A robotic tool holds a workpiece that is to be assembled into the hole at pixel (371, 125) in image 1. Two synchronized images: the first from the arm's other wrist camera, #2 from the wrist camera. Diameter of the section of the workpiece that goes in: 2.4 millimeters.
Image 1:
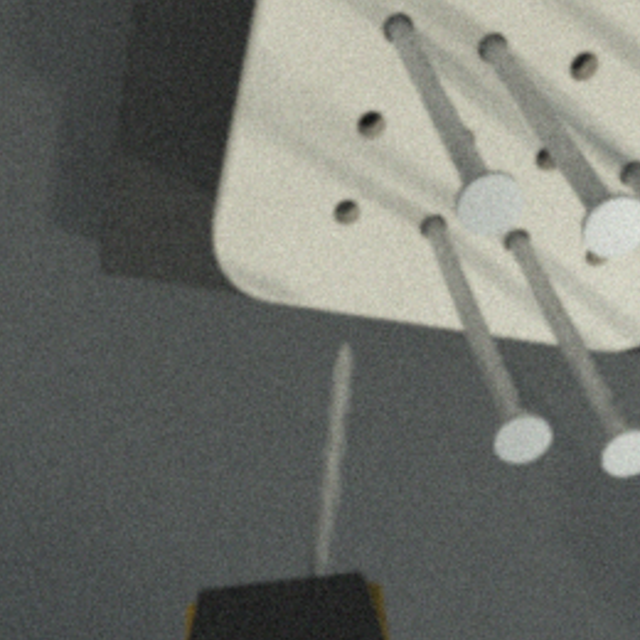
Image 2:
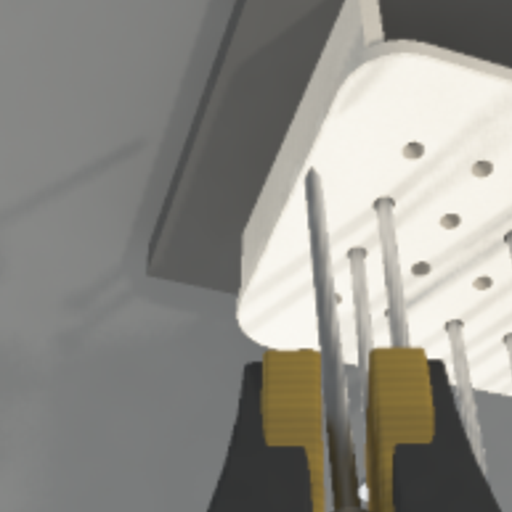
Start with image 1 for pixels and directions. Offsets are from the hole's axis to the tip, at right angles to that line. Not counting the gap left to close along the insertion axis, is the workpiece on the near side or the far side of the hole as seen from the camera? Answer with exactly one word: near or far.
far
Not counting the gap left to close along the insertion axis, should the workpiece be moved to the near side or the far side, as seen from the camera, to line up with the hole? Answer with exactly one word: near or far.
near
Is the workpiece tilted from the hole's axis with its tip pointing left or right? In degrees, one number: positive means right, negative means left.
11
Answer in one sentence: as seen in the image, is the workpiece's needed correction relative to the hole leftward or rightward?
Its needed correction is rightward.
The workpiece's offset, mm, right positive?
-10.5 mm
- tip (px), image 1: (346, 343)
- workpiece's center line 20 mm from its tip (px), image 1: (334, 441)
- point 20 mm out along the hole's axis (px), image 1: (401, 202)
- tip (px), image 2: (311, 167)
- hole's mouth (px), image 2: (482, 169)
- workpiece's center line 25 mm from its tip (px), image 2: (322, 269)
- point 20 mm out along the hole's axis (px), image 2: (504, 266)
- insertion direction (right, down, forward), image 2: [-0.05, -0.71, 0.71]
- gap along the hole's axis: 5.8 mm
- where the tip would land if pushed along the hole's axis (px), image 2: (310, 140)
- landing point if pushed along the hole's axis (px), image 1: (340, 319)
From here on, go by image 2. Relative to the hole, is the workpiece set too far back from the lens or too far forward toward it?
Too far forward toward the lens, 10.2 mm.
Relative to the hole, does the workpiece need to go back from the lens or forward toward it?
Back from the lens, 10.2 mm.
